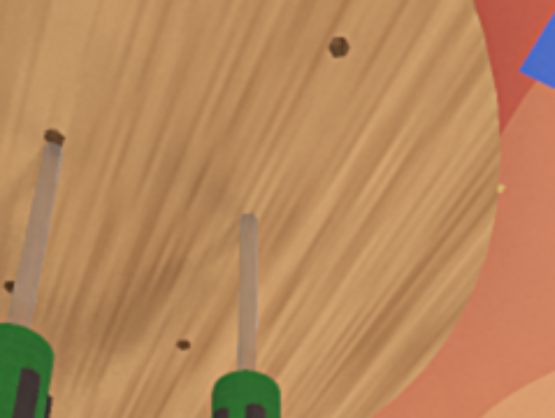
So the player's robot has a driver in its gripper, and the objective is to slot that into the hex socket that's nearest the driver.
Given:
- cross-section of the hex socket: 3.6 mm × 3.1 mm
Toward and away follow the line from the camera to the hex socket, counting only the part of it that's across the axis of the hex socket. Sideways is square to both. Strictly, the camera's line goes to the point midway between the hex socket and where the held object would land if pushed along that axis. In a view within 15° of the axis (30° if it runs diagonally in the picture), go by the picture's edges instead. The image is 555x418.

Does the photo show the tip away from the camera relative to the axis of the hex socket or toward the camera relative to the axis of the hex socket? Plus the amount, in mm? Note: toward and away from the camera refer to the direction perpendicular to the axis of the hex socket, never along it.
away, 2.1 mm
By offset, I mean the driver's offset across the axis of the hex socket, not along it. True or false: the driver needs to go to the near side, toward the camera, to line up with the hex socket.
True
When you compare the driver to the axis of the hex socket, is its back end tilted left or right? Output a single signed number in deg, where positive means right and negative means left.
1
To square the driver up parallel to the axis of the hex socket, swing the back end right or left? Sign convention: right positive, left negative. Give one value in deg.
-1
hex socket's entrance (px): [54, 137]
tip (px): [54, 149]
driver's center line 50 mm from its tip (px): [11, 361]
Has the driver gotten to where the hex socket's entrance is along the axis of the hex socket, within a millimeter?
yes
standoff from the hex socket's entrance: 0.1 mm
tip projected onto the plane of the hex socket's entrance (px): [54, 149]
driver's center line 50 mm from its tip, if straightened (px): [5, 360]
